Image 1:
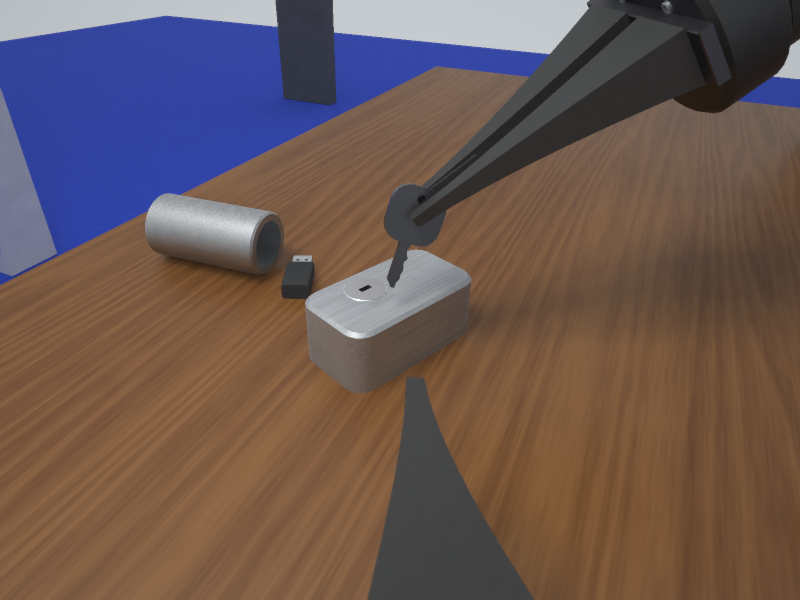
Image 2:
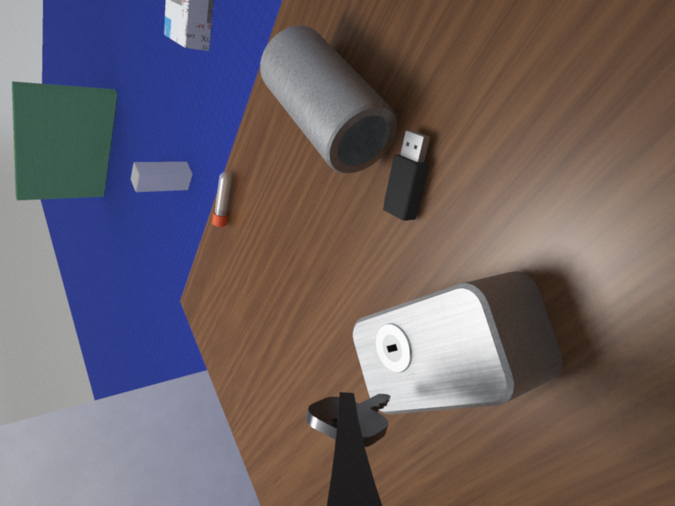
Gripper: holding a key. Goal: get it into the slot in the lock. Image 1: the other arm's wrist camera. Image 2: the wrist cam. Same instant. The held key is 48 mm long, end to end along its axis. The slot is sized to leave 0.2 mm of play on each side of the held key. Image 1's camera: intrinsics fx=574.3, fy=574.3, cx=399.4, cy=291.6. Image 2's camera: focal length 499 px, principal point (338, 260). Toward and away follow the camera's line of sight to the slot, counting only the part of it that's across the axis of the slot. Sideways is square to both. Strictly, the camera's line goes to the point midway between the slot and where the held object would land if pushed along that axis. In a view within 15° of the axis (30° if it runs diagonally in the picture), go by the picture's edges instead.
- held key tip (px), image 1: (391, 286)
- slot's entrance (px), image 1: (365, 288)
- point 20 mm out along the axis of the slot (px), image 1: (364, 252)
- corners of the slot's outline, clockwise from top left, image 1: (357, 289), (368, 284), (372, 287), (362, 292)
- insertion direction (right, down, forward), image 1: [-0.02, 0.84, 0.54]
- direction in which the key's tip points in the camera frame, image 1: [-0.31, 0.92, 0.25]
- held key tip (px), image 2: (388, 397)
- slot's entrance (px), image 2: (392, 348)
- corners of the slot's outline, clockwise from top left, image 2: (386, 346), (396, 343), (398, 350), (388, 352)
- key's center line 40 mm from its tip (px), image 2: (340, 424)
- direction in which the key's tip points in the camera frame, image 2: [0.50, 0.01, 0.87]
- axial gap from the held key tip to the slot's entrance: 9.9 mm
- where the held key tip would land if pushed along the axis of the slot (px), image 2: (404, 391)
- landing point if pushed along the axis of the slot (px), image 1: (391, 304)
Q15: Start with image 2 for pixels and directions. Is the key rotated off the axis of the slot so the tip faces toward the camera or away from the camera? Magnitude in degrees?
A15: away, 24 deg
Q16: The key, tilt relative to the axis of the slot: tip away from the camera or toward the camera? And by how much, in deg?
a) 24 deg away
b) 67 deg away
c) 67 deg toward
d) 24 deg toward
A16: a
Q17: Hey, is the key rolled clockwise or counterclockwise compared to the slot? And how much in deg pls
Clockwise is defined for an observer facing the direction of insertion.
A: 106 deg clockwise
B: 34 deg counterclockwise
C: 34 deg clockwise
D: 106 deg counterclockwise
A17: C
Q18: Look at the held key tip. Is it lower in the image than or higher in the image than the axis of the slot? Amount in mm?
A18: lower, 18.7 mm
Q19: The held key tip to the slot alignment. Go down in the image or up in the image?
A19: up
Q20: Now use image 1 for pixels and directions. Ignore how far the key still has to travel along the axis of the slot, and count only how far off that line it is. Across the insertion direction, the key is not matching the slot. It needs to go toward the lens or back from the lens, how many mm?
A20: Back from the lens, 14.0 mm.
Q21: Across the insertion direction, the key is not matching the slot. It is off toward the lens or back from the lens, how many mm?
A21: Toward the lens, 14.0 mm.
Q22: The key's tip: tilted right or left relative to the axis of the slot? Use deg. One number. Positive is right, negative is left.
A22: -17
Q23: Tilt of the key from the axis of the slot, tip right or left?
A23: left
